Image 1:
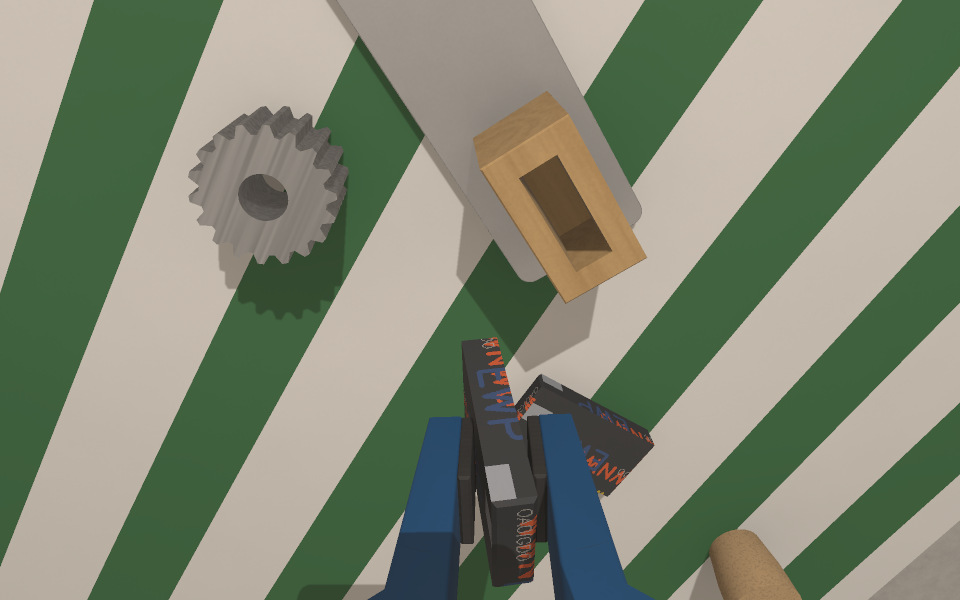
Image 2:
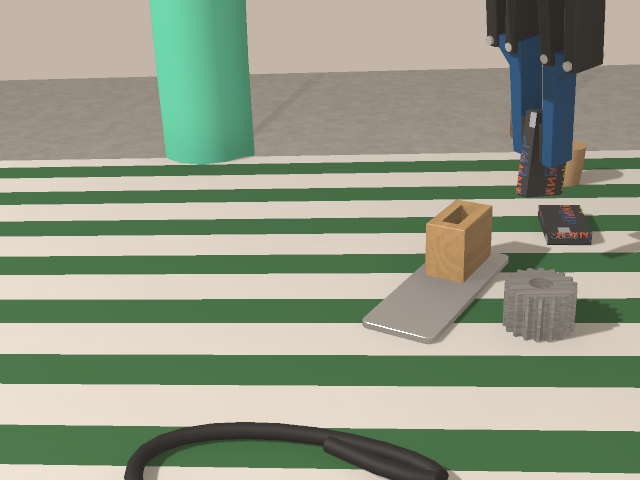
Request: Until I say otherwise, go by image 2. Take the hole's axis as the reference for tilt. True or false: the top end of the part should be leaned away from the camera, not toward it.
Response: False
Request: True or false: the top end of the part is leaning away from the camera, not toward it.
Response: True
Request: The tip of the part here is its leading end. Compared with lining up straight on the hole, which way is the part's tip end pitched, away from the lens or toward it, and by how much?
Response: Toward the lens, 9°
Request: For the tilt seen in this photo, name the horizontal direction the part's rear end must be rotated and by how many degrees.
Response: Left, 4°
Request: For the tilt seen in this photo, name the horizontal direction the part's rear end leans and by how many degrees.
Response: Right, 4°
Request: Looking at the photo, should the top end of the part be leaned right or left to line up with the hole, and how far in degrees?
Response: Left, 4°
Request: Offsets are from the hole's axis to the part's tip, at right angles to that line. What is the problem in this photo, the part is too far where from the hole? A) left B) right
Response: B
